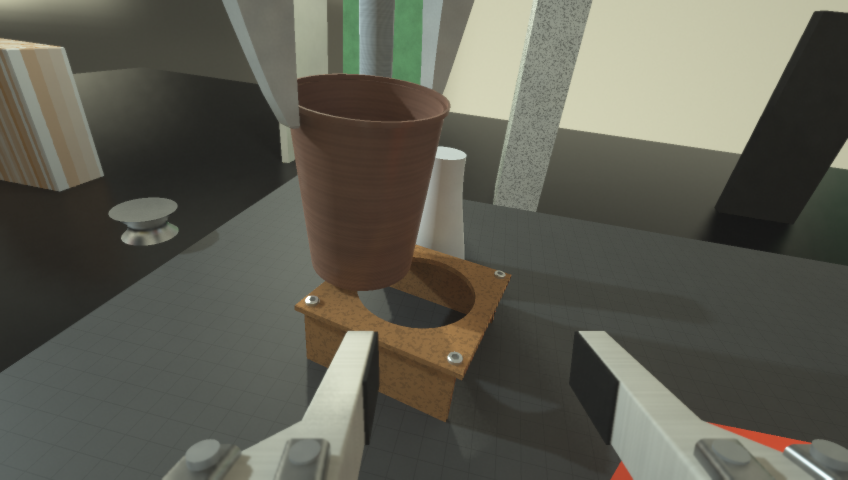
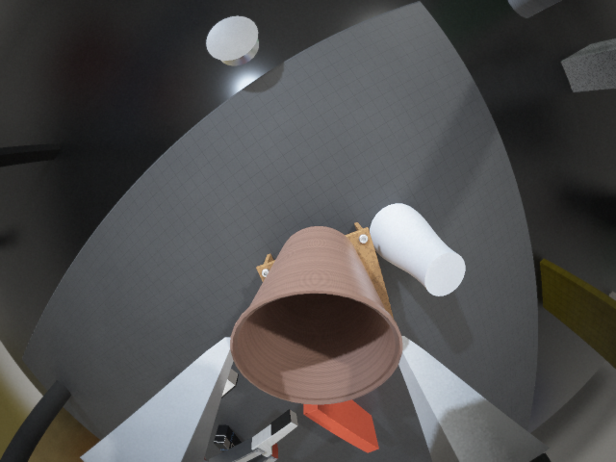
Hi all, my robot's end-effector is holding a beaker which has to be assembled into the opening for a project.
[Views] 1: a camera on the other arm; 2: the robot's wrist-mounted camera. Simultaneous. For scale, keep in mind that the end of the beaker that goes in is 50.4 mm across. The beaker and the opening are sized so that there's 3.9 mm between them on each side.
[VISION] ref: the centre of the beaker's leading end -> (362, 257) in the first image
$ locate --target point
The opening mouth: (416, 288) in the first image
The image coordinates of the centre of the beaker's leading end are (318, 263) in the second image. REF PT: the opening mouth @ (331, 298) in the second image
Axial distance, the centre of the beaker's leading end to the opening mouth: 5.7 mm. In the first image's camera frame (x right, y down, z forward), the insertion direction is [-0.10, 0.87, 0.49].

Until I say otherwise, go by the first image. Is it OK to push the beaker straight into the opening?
Not yet. Tilt the beaker's back end 5 degrees away from the viewer, pivoting on its tip. Move the beaker 28 mm to the right and 15 mm toward the viewer. Then push it straight in.
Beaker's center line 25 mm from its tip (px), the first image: (363, 216)
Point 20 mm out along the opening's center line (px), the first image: (420, 253)
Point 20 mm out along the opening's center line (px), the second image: (334, 314)
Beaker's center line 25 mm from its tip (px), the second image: (318, 283)
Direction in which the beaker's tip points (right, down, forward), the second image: [0.05, -0.35, 0.94]
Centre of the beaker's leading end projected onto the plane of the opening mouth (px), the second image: (318, 259)
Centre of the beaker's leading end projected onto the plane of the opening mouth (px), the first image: (362, 267)
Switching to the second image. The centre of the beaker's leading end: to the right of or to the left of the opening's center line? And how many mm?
5 mm left
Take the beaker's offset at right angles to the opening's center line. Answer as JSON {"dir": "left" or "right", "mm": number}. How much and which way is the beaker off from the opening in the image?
{"dir": "left", "mm": 5}
